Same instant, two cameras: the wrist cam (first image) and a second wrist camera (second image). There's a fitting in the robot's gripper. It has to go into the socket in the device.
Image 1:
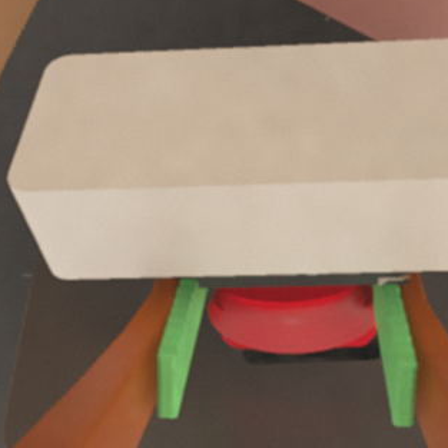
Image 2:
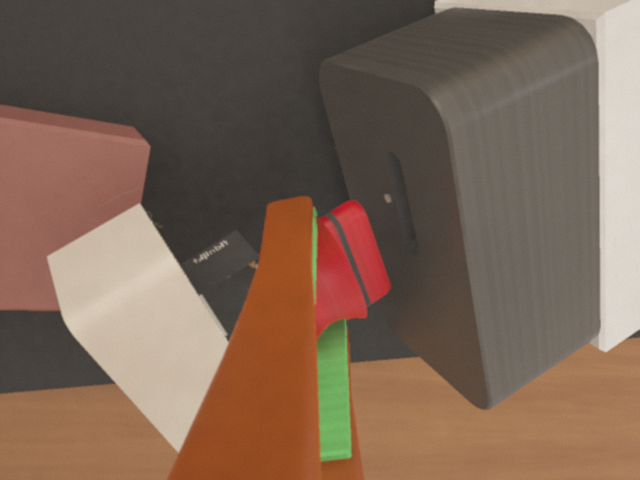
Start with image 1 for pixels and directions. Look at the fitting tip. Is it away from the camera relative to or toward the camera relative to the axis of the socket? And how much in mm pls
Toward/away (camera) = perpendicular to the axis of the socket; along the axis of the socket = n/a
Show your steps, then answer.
Image 1: tip at (298, 333), socket at (313, 348)
Image 2: tip at (372, 246), socket at (403, 206)
Let g be the gap along the axis, d the offset away from image 1's camera, and s the offset to the right in image 1
s ≈ -2.6 mm
In image 1 it looks 2.0 mm out along the axis: 0.5 g + 0.87 d + 0.02 s = 2.0
In image 2 it looks 9.1 mm out along the axis: 0.91 g + 0.31 d - 0.28 s = 9.1
Solving: g = 10.4 mm, d = -3.6 mm
So: Toward, 3.6 mm
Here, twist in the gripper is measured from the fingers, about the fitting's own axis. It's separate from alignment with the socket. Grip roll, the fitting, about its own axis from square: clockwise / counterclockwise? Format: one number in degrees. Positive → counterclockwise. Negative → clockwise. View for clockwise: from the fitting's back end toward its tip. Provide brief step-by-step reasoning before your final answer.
Across its tip, its midline runs from (228, 335) to (370, 332)
Square in the fingers, that would run from (228, 335) to (370, 332)
So it's rolled about 0°
So: 0
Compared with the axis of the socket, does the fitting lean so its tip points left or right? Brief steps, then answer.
Tip at (298, 333)
50 mm back along its center line: (268, 113)
If it were straight, that would be at (313, 111)
The difference has a component of 45.4 px left
At about 8.46 px/mm, that's 45.4 / 8.46 = 5.4 mm
Its back end leans asin(5.4 / 50) = 6° that way, so its tip points right
So: Right
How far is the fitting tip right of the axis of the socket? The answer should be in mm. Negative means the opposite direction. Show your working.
Tip at (298, 333), socket at (313, 348)
Gap along the axis ≈ 10.5 mm
Pushed straight in, it lands at (296, 366)
Its miss has a component of 15.3 px left
Scale that way ≈ 5.88 px/mm
Offset = 15.3 / 5.88 = 2.6 mm
So: -2.6
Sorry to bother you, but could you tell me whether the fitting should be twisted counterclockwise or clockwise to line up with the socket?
Counterclockwise
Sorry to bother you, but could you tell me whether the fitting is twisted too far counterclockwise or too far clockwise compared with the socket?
Clockwise
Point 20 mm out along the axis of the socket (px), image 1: (319, 281)
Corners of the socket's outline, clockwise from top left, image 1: (242, 336), (381, 331), (386, 359), (242, 365)
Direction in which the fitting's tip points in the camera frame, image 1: [0.08, 0.71, 0.70]
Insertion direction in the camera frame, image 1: [-0.03, 0.72, 0.70]
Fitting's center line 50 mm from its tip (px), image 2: (150, 392)
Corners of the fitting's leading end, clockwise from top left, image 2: (350, 197), (364, 207), (392, 291), (379, 280)
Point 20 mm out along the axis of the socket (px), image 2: (320, 249)
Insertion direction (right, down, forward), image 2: [0.85, -0.44, 0.28]
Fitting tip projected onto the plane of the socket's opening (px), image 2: (415, 223)
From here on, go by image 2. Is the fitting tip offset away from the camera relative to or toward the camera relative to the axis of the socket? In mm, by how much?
Toward, 1.0 mm
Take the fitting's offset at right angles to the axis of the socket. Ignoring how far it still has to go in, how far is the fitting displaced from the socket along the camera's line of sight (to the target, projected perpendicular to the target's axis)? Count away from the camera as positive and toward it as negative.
-1.0 mm
